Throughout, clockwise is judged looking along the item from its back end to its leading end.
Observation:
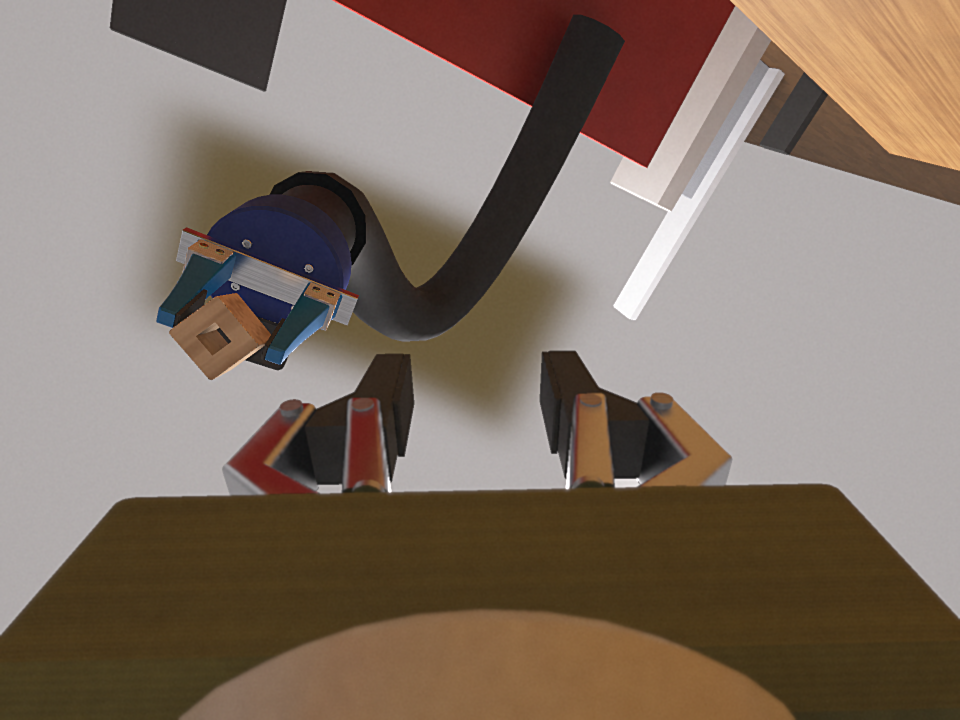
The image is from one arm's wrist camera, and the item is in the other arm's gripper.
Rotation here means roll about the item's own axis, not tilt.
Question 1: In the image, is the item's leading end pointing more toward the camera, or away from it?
toward

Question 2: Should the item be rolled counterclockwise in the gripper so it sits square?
no
